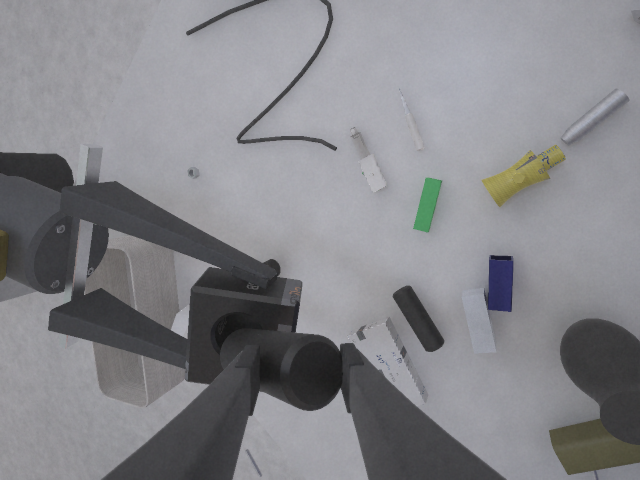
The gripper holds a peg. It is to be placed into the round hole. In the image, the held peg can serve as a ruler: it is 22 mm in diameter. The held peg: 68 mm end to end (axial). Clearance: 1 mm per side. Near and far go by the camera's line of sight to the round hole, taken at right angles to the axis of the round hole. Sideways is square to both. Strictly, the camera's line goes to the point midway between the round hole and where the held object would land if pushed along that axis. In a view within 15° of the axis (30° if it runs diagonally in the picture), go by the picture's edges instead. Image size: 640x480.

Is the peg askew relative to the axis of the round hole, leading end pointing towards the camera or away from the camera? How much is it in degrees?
Away, 35°

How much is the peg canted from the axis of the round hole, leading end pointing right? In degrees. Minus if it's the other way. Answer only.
-19

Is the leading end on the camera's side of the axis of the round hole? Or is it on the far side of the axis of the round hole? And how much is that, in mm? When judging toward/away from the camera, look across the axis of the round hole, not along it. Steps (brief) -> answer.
Leading end at (243, 353), round hole at (238, 338)
Gap along the axis ≈ 13.2 mm
Pushed straight in, it lands at (248, 338)
Its miss has a component of 3.2 px towards the camera
Scale that way ≈ 1.84 px/mm
Offset = 3.2 / 1.84 = 1.7 mm
=> Camera's side, 1.7 mm
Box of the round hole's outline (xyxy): [213, 315, 263, 359]
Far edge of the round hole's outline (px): (231, 358)
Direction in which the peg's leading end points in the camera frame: [-0.49, 0.17, 0.85]
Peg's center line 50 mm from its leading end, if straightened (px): (212, 439)
